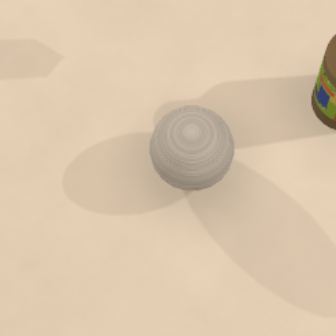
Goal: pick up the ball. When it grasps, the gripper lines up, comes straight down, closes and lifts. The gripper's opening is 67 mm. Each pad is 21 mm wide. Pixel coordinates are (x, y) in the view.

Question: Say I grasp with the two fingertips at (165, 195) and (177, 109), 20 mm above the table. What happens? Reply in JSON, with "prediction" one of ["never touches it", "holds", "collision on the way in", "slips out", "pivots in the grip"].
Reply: {"prediction": "holds"}
